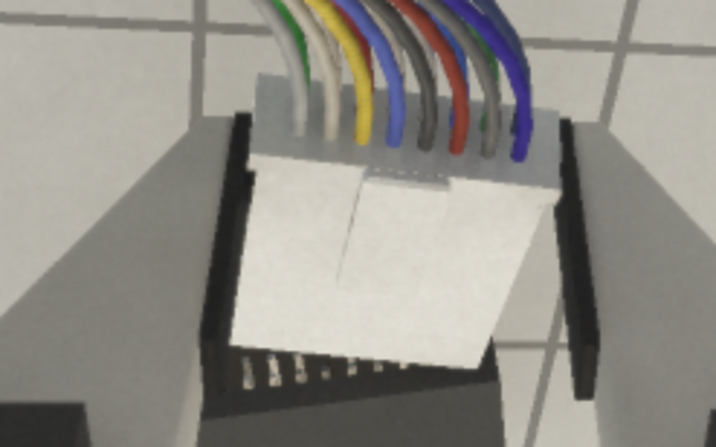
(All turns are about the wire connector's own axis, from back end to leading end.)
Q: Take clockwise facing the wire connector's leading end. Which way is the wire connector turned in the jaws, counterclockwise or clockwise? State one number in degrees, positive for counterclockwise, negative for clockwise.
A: 0.6

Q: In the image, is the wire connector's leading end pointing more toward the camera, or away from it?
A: Away

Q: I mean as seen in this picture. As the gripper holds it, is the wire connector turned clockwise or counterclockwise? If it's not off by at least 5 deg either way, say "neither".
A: neither

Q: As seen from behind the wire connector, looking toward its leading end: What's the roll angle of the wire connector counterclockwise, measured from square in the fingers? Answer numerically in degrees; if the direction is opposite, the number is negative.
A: -0.6
